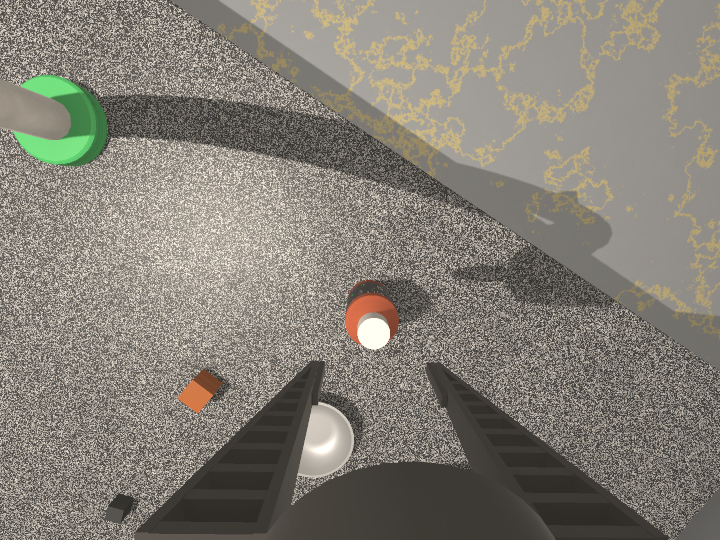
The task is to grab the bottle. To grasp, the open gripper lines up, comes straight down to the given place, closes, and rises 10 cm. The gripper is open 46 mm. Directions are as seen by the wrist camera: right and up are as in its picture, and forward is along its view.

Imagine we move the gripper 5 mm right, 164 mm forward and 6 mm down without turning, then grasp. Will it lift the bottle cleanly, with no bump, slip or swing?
Yes
